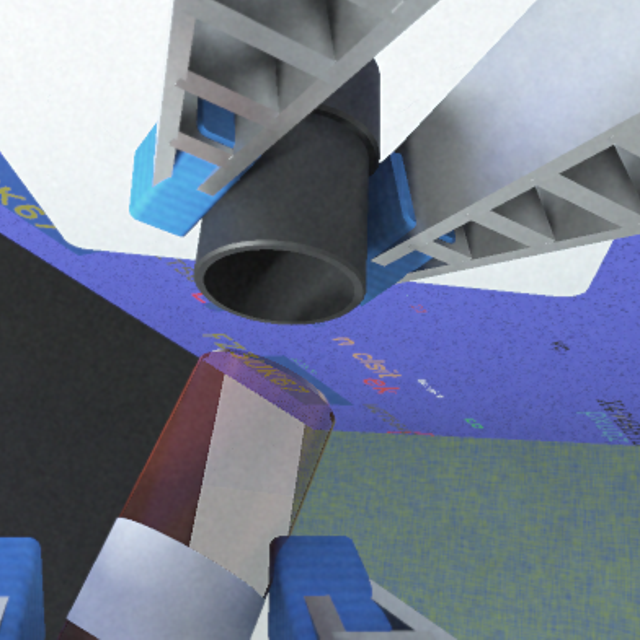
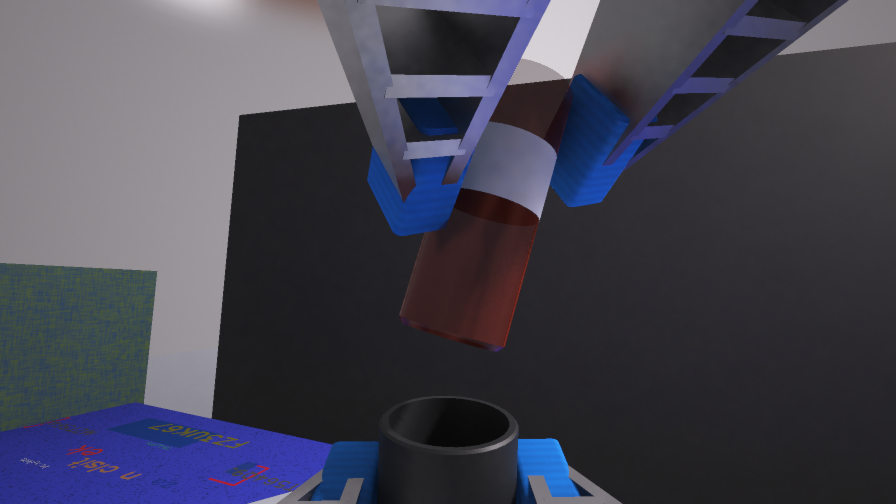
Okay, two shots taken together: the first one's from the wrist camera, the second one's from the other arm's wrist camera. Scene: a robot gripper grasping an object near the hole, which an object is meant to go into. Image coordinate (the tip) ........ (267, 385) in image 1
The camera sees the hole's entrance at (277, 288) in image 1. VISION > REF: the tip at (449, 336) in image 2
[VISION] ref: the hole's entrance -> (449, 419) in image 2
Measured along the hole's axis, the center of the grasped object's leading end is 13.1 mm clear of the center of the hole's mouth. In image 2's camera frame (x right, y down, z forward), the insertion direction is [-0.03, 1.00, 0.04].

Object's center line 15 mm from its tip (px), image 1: (215, 500)
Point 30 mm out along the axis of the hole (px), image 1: (255, 530)
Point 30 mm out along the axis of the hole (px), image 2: (454, 231)
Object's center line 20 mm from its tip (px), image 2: (484, 219)
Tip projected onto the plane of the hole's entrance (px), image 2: (447, 417)
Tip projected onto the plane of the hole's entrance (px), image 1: (276, 290)

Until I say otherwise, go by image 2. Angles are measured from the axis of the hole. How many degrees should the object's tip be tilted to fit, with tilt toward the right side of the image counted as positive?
15°

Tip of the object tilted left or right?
Left

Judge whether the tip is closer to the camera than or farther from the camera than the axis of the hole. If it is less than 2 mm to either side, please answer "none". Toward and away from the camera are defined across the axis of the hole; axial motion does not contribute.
none

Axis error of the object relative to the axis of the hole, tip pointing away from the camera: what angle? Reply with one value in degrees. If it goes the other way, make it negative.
-10

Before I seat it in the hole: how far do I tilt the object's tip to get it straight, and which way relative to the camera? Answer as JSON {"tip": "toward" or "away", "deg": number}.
{"tip": "away", "deg": 10}

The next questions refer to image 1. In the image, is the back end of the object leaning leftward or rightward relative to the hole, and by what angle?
Leftward, 18°
